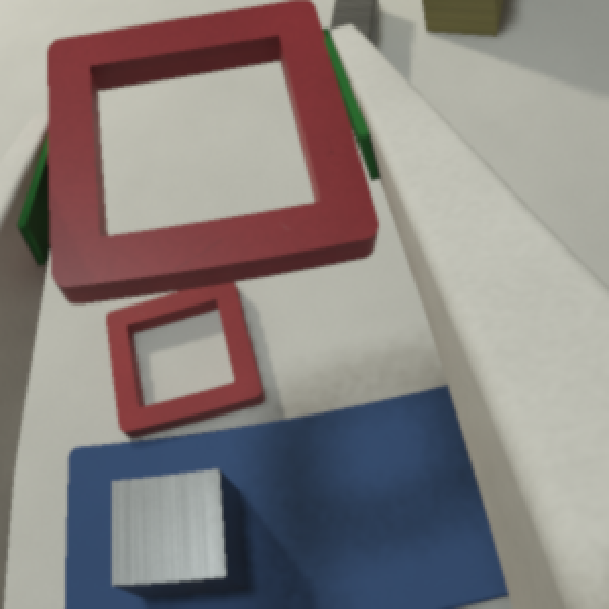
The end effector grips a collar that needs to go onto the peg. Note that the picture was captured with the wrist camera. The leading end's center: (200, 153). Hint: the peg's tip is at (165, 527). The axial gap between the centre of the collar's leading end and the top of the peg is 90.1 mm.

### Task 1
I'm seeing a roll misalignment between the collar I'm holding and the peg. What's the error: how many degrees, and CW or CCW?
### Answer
3° CCW

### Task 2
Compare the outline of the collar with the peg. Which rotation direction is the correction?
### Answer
Clockwise

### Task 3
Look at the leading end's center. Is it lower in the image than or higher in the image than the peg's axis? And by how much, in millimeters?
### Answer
24.4 mm higher

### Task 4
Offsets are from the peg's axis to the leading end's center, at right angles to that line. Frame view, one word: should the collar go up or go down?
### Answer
down

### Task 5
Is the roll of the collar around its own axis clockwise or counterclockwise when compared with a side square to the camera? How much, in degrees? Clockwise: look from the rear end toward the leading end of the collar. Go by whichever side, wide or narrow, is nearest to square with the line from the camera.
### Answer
2° clockwise

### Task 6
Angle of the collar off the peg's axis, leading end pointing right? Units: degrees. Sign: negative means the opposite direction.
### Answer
-10

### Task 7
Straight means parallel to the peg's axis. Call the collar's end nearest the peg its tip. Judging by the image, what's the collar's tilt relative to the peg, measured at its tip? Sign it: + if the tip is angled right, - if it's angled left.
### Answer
-10°

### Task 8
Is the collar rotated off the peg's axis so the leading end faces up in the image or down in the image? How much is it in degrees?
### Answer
8° up
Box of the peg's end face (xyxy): [111, 468, 226, 585]
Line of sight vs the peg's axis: 23°
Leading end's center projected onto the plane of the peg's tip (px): (318, 407)
